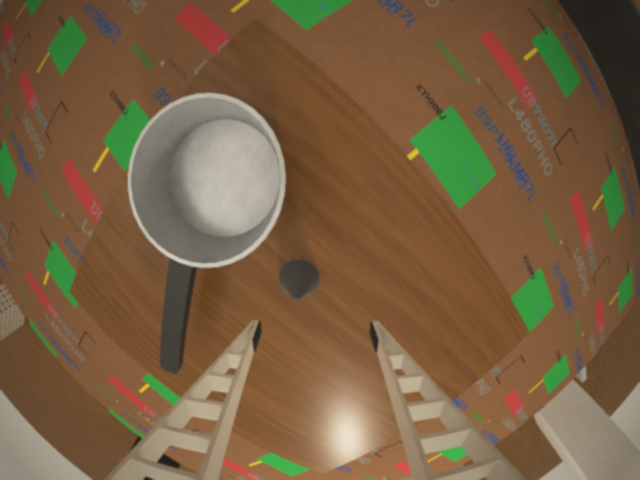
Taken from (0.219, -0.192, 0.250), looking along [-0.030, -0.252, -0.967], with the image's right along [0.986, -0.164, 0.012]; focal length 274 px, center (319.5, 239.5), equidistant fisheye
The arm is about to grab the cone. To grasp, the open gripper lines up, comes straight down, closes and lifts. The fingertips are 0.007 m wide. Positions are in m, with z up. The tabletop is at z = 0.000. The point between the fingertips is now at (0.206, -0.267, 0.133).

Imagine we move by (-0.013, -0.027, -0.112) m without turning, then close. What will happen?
It's held firmly, and lifts cleanly.
